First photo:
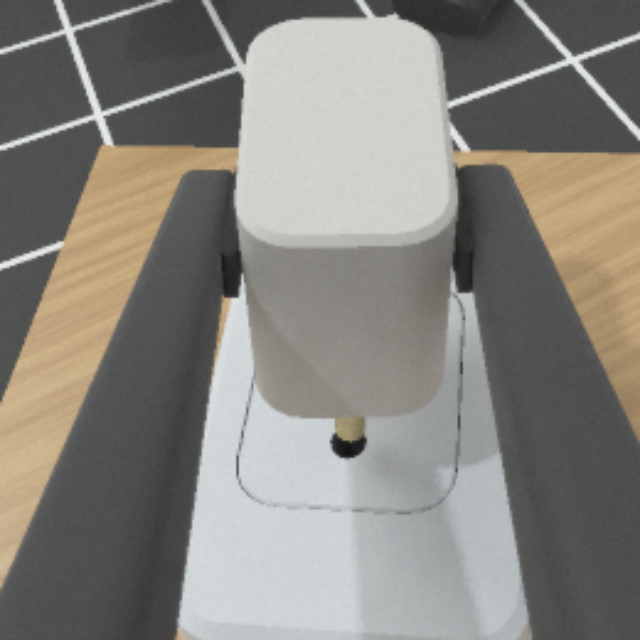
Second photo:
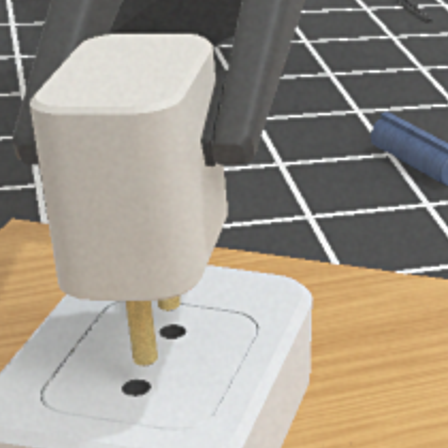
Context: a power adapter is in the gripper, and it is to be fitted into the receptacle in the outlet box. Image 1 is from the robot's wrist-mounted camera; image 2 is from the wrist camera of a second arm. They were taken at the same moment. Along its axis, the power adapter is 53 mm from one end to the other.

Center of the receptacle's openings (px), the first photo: (355, 384)
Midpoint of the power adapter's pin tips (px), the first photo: (349, 370)
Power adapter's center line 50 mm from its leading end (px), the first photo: (345, 131)
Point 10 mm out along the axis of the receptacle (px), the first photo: (349, 345)
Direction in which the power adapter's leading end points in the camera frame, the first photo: [0.00, 0.75, 0.66]
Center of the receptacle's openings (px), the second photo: (155, 358)
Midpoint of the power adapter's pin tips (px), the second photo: (158, 332)
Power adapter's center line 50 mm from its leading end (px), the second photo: (127, 81)
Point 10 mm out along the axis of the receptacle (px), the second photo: (153, 313)
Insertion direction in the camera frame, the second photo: [-0.07, 0.91, 0.41]
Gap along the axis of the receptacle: 0.0052 m
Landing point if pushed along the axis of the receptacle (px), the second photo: (158, 356)
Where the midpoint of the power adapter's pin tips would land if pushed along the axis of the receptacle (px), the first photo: (352, 390)
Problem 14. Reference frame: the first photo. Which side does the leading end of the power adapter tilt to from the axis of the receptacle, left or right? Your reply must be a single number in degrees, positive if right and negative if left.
-5
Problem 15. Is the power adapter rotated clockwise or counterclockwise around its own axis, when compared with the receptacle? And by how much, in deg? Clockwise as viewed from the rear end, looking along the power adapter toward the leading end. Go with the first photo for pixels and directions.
Counterclockwise, 7 degrees
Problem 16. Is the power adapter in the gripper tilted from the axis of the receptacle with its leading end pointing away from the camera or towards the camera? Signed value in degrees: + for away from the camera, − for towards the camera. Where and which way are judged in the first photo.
1
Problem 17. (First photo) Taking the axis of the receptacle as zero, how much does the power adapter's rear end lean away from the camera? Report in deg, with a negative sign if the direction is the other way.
-1
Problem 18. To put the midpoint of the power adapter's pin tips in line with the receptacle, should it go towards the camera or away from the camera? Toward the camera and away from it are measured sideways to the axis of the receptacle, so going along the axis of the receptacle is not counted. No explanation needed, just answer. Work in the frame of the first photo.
Away
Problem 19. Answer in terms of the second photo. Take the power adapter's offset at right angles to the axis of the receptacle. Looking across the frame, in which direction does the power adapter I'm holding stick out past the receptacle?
To the right.
